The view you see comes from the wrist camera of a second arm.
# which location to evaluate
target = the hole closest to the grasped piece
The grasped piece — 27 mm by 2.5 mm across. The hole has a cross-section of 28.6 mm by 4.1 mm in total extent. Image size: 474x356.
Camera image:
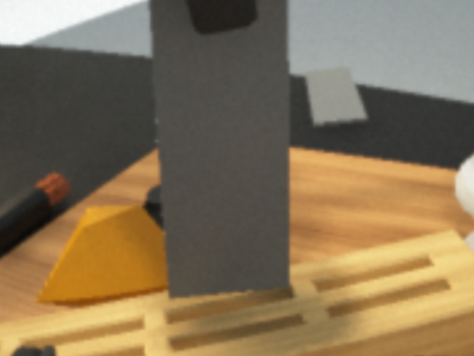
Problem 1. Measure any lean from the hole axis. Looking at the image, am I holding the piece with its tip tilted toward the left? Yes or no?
Yes

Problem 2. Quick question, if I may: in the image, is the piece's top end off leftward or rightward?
It is off 7° rightward.

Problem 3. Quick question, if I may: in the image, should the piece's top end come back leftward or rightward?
It should come back 7° leftward.

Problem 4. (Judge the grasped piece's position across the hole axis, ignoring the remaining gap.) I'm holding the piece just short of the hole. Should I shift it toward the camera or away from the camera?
I should shift it toward the camera.

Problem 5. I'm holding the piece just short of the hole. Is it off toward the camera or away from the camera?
It's off away from the camera.

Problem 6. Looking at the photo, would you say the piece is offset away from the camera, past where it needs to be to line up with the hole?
Yes

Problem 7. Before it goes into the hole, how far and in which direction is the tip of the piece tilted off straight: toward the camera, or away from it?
7° toward the camera
